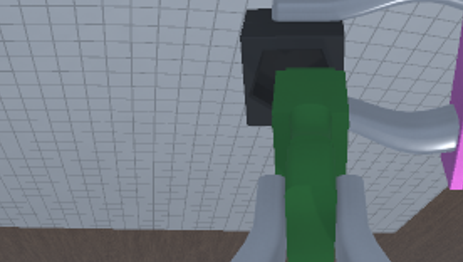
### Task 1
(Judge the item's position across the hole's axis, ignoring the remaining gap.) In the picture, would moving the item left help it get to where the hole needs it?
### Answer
Yes
